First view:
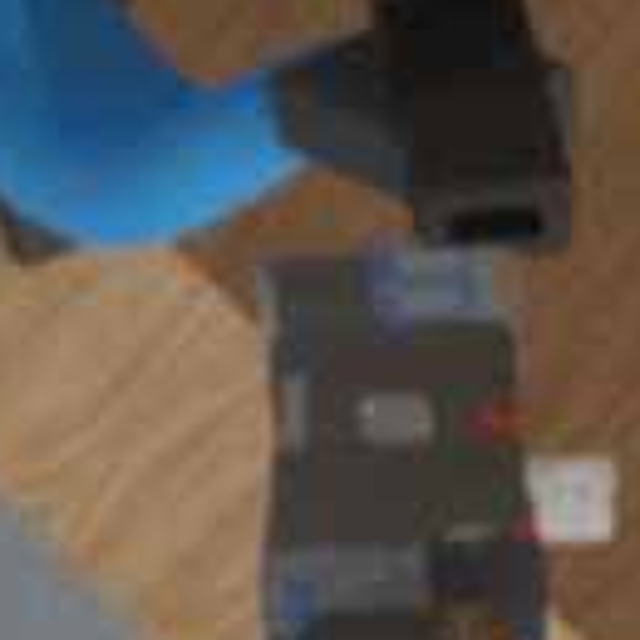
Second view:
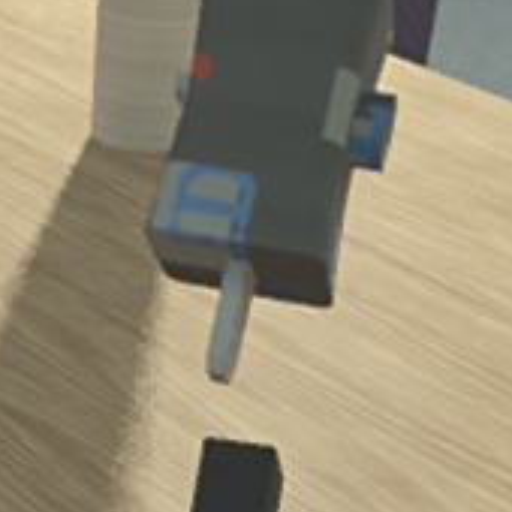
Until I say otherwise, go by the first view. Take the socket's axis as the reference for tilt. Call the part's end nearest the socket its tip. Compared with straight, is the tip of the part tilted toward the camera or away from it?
The tip is tilted 3° toward the camera.
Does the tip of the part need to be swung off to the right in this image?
No.
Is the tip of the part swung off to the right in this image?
Yes.
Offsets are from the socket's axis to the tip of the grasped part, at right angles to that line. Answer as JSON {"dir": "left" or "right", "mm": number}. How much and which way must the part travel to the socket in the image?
{"dir": "right", "mm": 8}
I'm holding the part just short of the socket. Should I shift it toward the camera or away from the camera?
I should shift it away from the camera.
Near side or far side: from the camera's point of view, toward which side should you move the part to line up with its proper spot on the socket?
Far side
